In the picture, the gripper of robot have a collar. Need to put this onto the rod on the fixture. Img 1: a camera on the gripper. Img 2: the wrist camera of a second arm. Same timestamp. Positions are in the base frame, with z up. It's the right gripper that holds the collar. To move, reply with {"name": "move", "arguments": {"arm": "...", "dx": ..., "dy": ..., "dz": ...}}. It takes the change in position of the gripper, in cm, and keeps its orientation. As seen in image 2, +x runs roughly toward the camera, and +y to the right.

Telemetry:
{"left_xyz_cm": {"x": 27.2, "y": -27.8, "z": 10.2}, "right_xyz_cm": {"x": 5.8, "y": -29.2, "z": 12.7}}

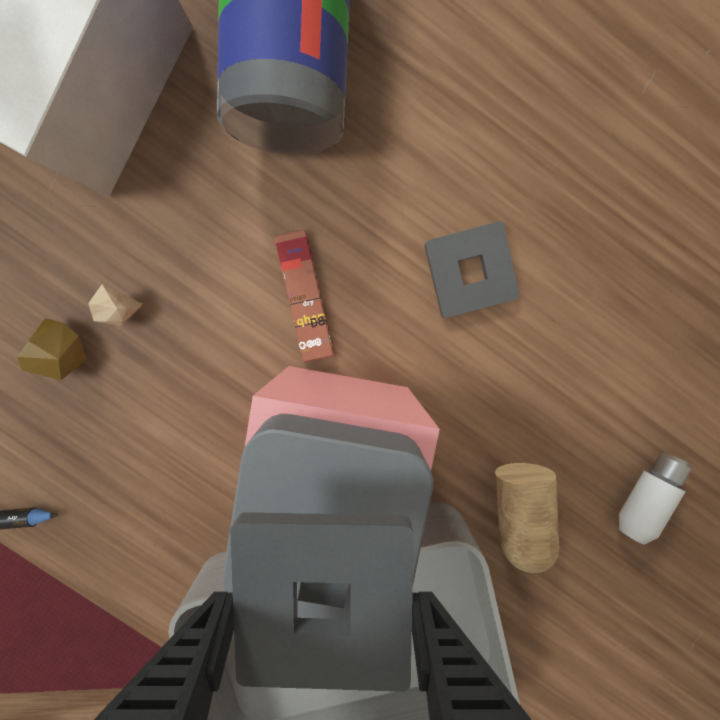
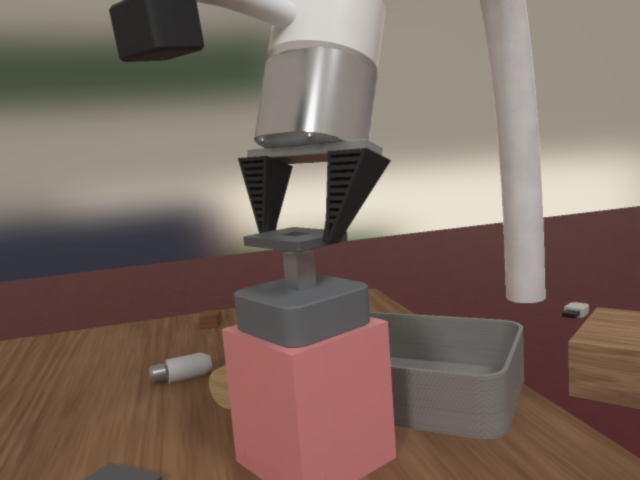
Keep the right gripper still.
{"name": "move", "arguments": {"arm": "right", "dx": 0.0, "dy": 0.0, "dz": 0.0}}
